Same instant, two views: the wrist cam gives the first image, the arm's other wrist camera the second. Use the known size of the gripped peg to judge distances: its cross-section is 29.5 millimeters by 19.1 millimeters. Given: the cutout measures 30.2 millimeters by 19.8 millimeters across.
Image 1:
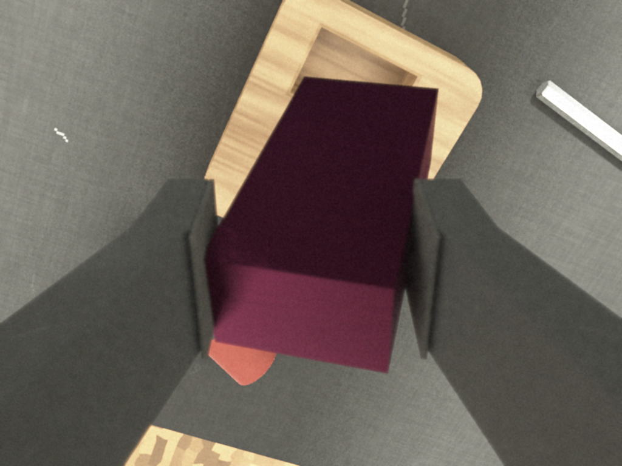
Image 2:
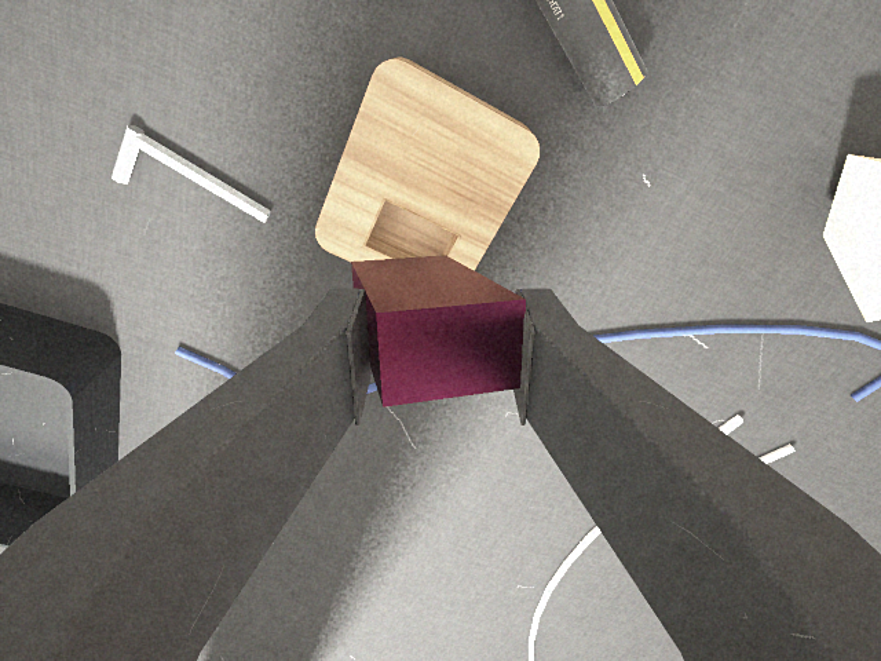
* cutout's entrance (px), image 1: [353, 85]
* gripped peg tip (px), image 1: [368, 120]
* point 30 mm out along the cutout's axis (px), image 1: [363, 115]
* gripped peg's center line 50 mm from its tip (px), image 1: [314, 268]
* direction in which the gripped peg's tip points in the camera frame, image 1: [0.25, -0.63, 0.74]
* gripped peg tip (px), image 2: [401, 288]
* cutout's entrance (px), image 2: [411, 241]
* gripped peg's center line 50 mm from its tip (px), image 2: [440, 335]
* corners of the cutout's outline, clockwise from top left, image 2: [384, 201], [458, 236], [435, 279], [364, 246]
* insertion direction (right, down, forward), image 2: [0.02, -0.52, 0.85]
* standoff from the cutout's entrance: 38 mm
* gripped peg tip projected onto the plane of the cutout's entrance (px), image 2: [410, 244]
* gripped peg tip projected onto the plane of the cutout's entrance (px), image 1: [355, 81]

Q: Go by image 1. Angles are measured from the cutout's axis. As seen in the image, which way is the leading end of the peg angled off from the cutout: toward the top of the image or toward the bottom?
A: top

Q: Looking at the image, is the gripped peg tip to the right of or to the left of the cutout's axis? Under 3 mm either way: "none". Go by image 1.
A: none

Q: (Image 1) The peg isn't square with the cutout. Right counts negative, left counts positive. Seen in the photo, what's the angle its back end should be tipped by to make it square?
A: -15°

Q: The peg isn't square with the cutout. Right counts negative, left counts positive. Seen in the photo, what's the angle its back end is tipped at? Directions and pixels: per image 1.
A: 15°

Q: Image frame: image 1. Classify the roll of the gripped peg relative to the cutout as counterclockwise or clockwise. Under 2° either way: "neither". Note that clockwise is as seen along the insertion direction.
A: counterclockwise

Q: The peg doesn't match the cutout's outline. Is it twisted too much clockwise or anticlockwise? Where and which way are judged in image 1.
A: anticlockwise

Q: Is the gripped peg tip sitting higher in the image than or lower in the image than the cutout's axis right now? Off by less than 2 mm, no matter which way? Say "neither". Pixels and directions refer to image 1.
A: neither

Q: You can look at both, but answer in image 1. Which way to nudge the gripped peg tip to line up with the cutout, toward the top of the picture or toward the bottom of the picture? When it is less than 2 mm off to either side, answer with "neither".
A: neither

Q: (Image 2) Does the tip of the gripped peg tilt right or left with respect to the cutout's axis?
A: left
